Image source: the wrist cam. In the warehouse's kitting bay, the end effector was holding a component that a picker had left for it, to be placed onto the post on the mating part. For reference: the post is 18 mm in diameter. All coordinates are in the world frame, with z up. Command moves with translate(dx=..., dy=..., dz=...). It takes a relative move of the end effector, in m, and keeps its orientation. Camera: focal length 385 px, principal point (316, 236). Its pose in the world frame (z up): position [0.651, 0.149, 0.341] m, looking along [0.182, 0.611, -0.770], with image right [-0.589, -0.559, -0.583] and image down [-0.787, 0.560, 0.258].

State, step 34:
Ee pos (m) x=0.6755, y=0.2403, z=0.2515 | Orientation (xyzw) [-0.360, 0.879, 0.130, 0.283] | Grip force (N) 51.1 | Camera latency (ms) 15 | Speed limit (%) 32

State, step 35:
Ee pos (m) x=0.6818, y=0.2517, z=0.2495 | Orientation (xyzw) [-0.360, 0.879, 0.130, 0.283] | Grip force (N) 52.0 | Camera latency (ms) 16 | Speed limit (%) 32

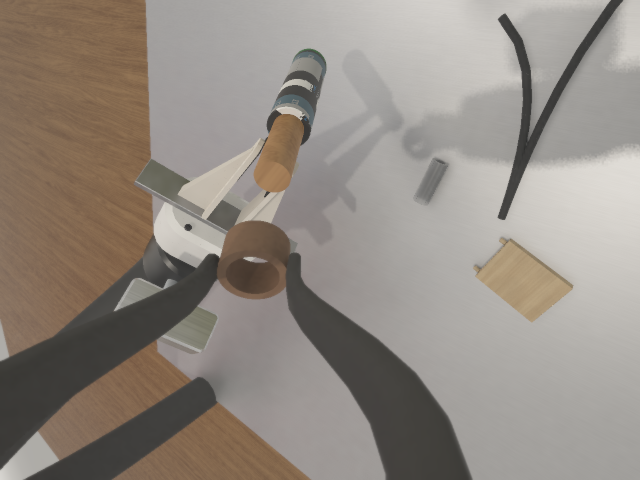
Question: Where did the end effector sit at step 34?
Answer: x=0.6755, y=0.2403, z=0.2515
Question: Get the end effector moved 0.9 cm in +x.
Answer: translate(dx=0.0090, dy=0.0000, dz=0.0000)
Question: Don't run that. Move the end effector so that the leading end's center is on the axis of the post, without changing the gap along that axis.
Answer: translate(dx=0.0014, dy=0.0057, dz=0.0010)
